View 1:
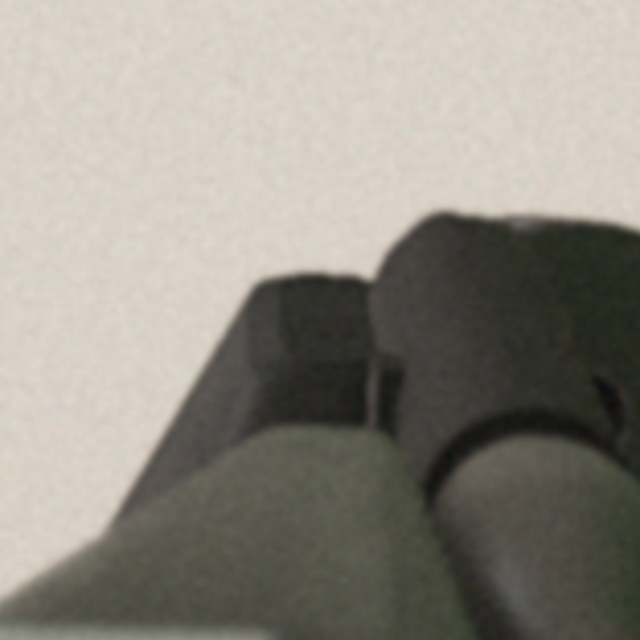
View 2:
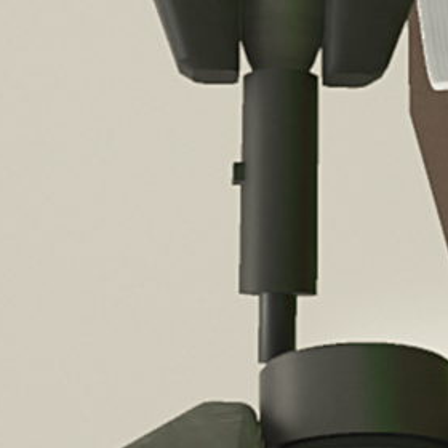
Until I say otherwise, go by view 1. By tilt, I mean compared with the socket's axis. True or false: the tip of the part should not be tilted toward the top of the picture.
True
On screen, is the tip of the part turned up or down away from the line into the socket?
up
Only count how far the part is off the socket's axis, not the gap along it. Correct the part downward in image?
Yes
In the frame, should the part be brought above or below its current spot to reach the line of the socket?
Below
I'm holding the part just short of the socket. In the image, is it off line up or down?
up
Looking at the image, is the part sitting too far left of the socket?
Yes
